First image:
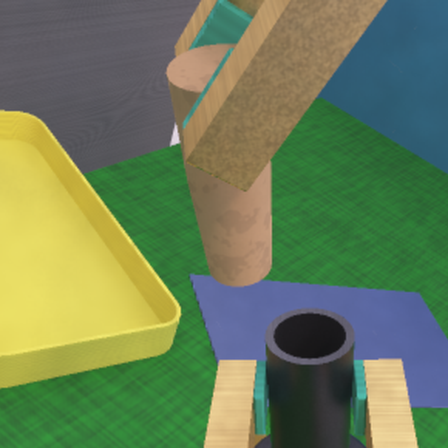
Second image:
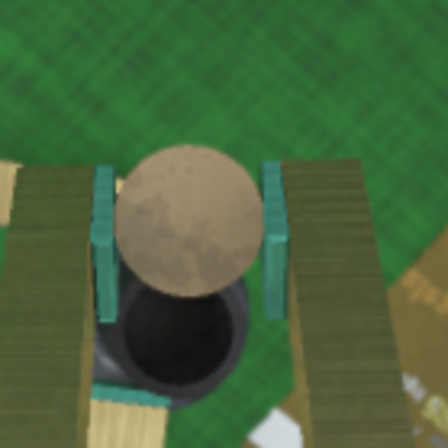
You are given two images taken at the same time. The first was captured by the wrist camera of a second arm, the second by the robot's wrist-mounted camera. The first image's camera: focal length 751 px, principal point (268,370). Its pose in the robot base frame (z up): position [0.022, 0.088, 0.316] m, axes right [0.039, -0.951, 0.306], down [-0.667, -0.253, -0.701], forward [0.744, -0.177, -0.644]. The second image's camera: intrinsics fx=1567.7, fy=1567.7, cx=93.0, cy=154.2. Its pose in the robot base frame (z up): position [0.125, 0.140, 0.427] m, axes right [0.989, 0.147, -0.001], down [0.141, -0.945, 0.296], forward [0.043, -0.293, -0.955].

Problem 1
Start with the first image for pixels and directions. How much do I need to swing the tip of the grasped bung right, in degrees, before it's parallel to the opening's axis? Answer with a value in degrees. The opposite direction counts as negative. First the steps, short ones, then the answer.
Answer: Tip at (240,265)
30 mm back along its center line: (223,131)
If it were straight, that would be at (229,121)
The difference has a component of 4.9 px left
At about 5.79 px/mm, that's 4.9 / 5.79 = 0.8 mm
Its back end leans asin(0.8 / 30) = 2° that way, so its tip points right
So: -2
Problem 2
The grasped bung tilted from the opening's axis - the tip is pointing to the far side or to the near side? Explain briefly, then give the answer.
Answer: If it were straight, the grasped bung would be seen about 56° from end-on
It's seen about 50° from end-on
Its back end leans 56 - 50 = 6° to the near side, so its tip points to the far side
So: far side
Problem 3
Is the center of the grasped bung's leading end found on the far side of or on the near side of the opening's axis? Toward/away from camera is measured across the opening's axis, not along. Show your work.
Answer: Tip at (240,265), opening at (309,335)
Gap along the axis ≈ 20.2 mm
Pushed straight in, it lands at (246,342)
Its miss has a component of 5.2 px to the near side
Scale that way ≈ 2.89 px/mm
Offset = 5.2 / 2.89 = 1.8 mm
So: near side
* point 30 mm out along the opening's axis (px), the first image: (309,214)
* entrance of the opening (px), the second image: (178,330)
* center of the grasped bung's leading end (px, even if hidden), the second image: (189,233)
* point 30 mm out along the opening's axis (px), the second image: (203,346)
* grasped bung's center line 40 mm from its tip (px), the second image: (188,221)
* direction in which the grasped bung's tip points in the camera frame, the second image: [0.06, 0.08, 0.99]
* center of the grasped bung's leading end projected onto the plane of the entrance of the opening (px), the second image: (174,233)
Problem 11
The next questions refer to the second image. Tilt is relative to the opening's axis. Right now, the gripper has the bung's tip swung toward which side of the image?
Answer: Right
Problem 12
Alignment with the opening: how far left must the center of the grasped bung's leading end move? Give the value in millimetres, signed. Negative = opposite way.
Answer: -0.6
